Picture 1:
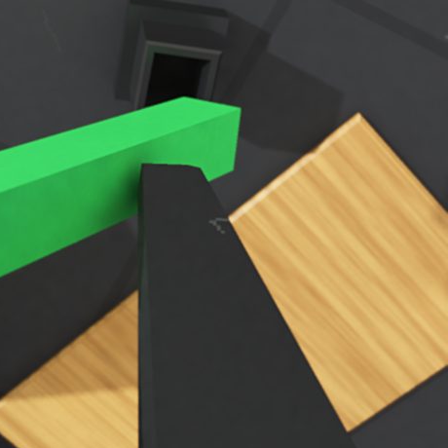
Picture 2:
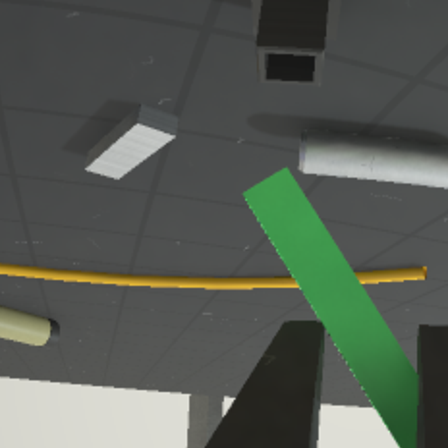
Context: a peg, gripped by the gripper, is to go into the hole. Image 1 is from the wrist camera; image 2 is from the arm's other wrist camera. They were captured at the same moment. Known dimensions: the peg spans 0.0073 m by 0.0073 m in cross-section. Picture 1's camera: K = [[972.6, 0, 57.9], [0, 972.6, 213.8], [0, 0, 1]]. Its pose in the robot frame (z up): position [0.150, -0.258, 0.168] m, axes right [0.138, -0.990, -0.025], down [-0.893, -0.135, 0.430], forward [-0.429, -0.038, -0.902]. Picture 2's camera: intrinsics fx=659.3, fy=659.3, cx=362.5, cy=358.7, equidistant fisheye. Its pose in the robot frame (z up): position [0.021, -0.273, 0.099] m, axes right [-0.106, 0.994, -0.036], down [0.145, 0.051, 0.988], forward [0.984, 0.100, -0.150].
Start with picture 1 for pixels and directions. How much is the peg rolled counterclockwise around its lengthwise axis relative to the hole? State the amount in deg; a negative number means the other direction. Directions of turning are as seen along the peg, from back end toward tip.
+6

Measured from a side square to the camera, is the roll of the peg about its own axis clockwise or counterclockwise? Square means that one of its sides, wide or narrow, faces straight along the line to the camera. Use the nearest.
clockwise

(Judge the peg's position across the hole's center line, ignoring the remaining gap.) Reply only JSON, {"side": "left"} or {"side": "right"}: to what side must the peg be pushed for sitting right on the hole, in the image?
{"side": "left"}

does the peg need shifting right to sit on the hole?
no

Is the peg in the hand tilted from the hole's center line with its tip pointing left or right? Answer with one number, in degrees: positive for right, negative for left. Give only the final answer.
+29

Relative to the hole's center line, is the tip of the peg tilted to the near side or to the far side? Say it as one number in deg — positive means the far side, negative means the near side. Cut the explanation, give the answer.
+20

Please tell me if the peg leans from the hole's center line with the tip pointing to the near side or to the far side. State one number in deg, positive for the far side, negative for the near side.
+20

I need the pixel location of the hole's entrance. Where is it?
(177,83)

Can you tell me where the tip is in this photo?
(208,133)

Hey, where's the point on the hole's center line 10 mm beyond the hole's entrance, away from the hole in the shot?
(184,108)

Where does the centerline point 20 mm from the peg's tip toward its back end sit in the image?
(118,166)

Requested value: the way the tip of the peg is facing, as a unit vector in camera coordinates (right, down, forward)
[0.57, -0.23, 0.78]

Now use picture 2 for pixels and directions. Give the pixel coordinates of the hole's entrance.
(289,68)

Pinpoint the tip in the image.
(267,187)

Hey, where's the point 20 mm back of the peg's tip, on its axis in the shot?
(338,300)

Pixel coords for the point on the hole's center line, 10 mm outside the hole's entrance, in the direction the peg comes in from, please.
(284,121)

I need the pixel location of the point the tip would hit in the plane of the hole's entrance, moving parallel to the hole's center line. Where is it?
(279,70)

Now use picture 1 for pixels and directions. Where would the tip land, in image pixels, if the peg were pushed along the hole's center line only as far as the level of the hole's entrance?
(190,79)

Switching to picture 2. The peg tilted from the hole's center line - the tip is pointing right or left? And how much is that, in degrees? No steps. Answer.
35° left

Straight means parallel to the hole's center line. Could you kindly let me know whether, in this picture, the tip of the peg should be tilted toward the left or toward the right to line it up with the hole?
The tip should be tilted toward the right.
